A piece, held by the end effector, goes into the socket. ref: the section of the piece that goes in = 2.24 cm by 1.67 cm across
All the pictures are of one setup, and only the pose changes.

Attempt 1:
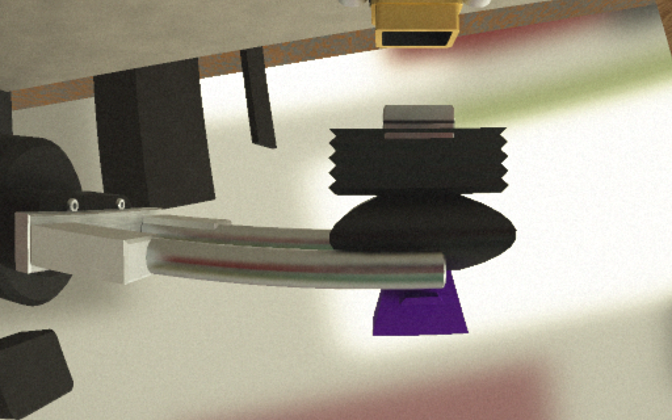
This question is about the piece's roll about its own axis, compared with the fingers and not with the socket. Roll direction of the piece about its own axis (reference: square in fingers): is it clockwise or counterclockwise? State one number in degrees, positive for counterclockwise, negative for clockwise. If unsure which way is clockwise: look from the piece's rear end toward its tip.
0
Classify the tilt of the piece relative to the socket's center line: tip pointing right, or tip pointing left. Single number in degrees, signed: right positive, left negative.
0
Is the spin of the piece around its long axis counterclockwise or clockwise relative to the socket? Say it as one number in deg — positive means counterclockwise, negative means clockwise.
0

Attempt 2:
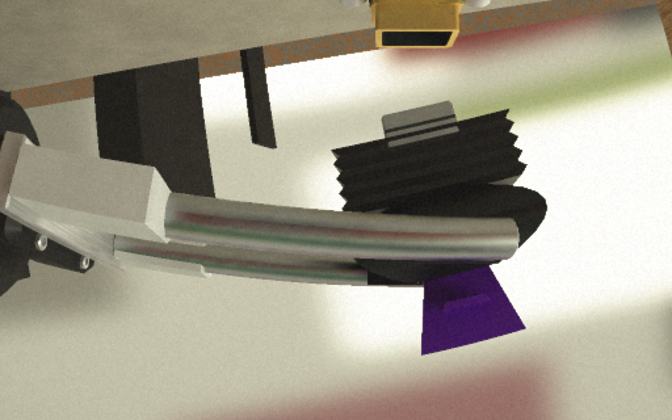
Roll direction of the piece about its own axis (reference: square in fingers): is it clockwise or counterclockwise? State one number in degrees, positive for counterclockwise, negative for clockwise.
17
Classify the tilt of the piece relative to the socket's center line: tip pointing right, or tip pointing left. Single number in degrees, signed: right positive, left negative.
-12
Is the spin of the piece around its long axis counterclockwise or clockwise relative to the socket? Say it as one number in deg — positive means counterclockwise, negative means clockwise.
3

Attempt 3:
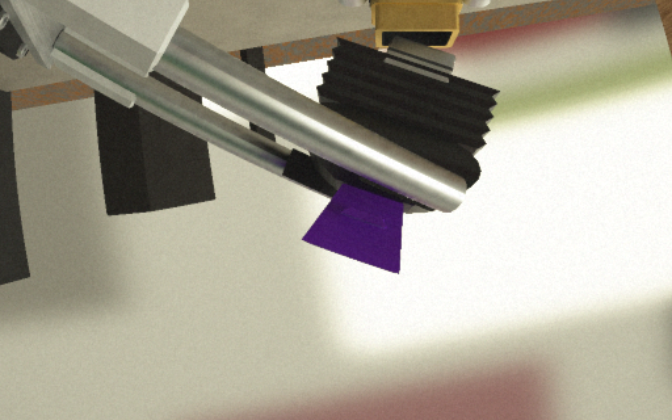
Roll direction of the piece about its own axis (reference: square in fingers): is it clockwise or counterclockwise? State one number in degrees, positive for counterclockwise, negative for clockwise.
31
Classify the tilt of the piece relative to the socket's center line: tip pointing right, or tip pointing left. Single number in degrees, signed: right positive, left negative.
18
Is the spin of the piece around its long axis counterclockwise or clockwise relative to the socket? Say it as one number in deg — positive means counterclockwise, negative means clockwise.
-1
